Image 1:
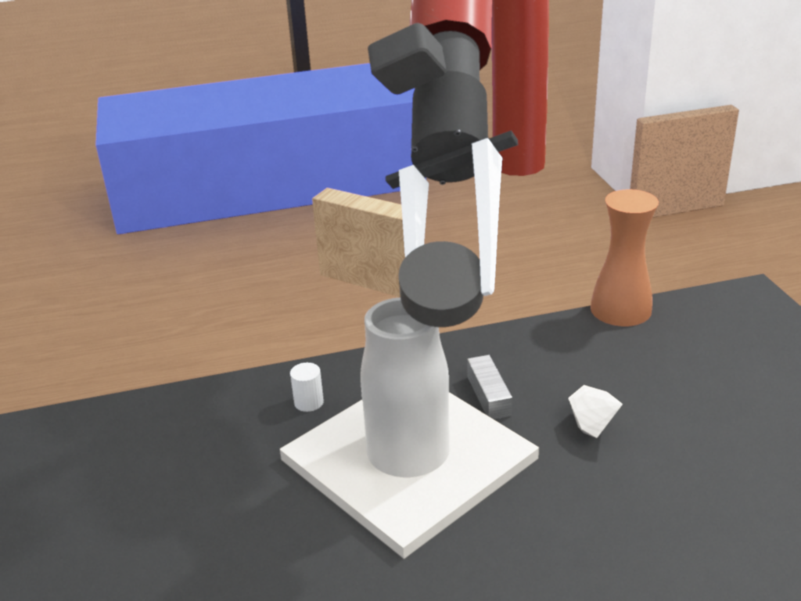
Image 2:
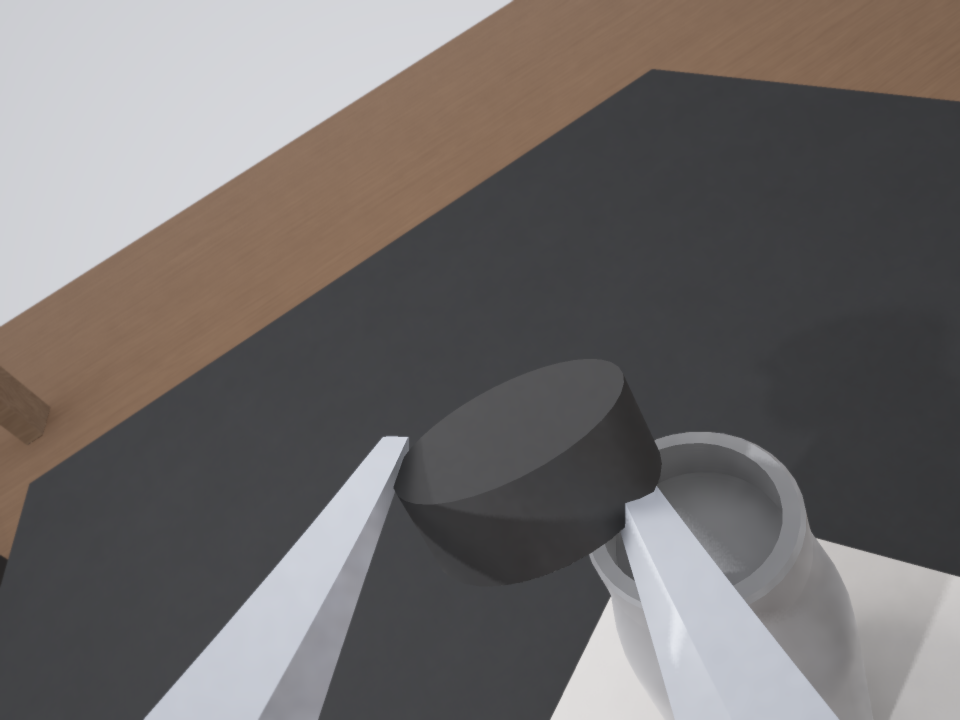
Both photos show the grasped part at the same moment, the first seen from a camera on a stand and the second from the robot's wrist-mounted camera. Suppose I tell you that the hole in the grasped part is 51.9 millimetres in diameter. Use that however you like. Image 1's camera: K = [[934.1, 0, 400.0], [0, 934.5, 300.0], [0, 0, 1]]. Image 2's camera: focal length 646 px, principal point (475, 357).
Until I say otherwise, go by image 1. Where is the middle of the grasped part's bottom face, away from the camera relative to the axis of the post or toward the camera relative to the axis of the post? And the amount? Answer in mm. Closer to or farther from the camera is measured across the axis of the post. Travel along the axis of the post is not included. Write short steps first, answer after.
Image 1: lower end at (441, 293), post at (401, 316)
Image 2: lower end at (544, 498), post at (686, 512)
Let g be the gap along the axis, d the offset away from image 1's camera, and s the offset to the right in image 1
s ≈ 27.7 mm
In image 1 it looks 14.2 mm out along the axis: 0.83 g + 0.56 d - 0.01 s = 14.2
In image 2 it looks 12.5 mm out along the axis: 0.58 g - 0.81 d - 0.1 s = 12.5
Solving: g = 20.3 mm, d = -4.3 mm
Answer: Toward, 4.3 mm
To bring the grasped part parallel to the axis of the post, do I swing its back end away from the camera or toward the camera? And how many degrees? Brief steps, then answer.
Lower end at (441, 293)
20 mm back along its center line: (441, 274)
If it were straight, that would be at (441, 267)
The difference has a component of 5.8 px toward the camera
At about 0.8 px/mm, that's 5.8 / 0.8 = 7.2 mm
Its back end leans asin(7.2 / 20) = 21° that way, so its lower end points away from the camera
Answer: Away, 21°
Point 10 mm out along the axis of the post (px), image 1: (400, 304)
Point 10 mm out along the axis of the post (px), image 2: (676, 487)
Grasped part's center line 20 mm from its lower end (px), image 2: (505, 425)
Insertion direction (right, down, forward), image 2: [0.42, 0.70, 0.57]
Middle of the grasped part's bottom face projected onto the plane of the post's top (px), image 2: (574, 546)
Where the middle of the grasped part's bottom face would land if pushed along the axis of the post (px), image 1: (442, 318)
